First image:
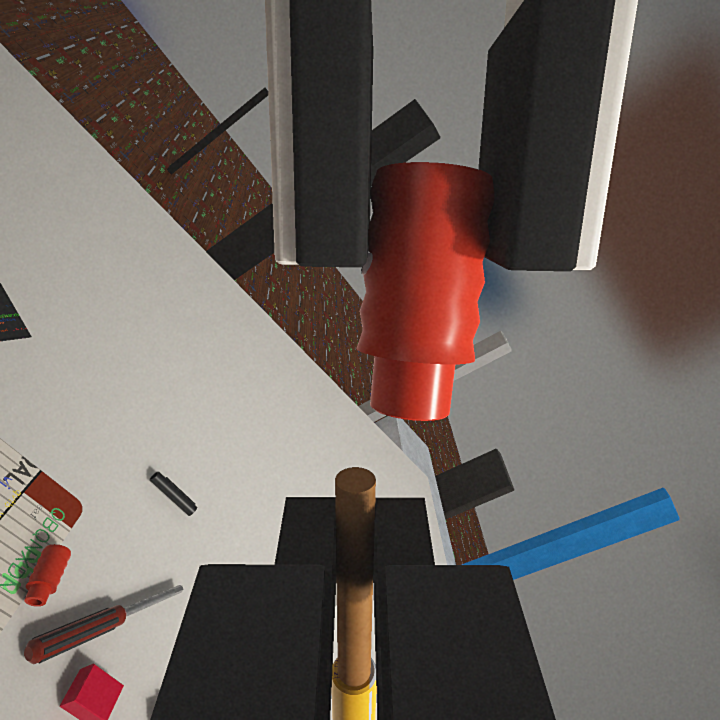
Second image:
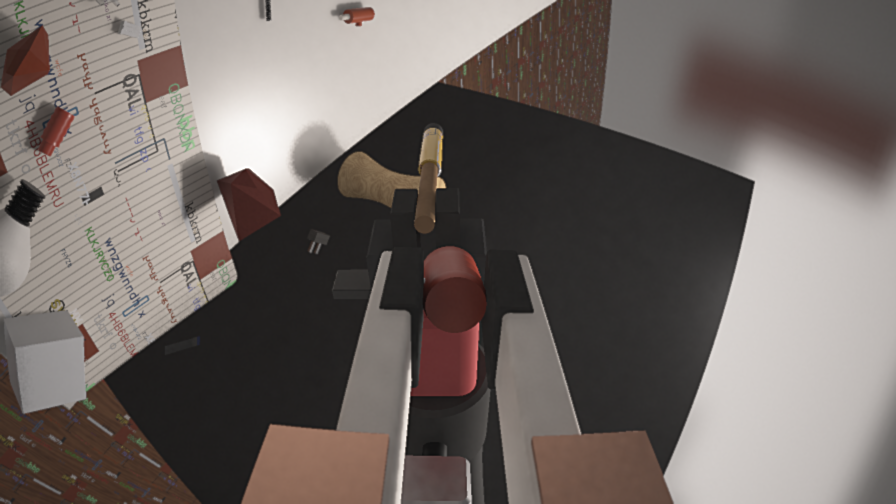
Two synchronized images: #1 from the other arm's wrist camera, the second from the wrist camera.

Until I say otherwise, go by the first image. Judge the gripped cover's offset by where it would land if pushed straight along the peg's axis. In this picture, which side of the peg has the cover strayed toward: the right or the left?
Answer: It has strayed toward the right.
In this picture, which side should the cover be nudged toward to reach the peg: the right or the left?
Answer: It should be nudged toward the left.
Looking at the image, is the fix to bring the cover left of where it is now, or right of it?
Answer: The fix is to bring it left.
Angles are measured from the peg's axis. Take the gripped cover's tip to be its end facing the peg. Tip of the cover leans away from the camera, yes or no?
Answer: No
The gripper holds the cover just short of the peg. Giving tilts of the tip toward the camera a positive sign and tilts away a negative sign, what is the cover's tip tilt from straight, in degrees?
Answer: +15°
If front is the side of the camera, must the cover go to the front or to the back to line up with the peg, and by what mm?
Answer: To the back, 5 mm.
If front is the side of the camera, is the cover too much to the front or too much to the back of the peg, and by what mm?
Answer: Too much to the front, 5 mm.
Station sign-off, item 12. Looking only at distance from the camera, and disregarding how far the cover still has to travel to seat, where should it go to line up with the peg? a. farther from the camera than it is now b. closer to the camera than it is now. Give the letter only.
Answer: a
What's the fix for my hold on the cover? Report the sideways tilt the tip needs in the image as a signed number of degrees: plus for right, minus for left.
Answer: 4°
